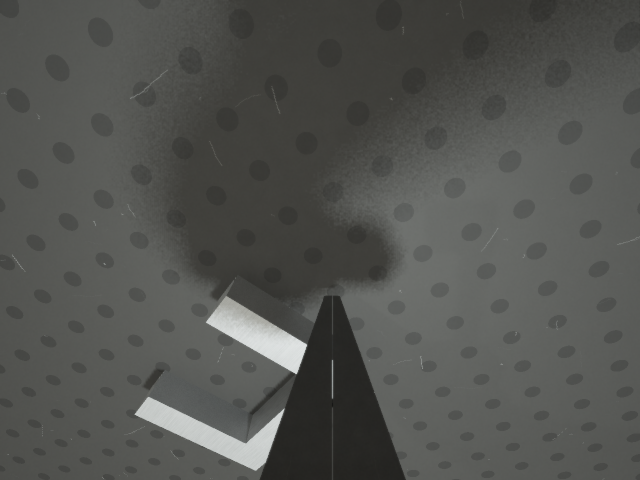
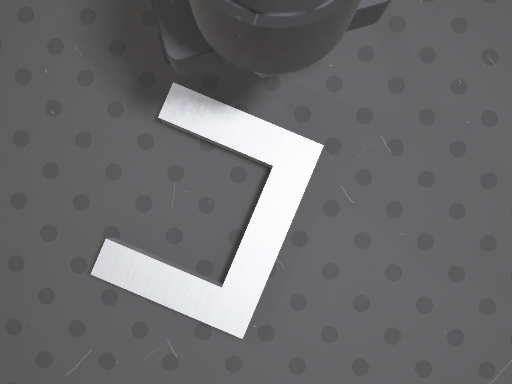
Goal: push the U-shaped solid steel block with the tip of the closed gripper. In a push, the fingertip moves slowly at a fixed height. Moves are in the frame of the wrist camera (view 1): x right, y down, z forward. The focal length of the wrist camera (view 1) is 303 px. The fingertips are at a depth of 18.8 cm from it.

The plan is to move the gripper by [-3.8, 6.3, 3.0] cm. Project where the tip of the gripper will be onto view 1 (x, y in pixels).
[277, 379]

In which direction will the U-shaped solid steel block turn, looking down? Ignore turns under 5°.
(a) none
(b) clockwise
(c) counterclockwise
a
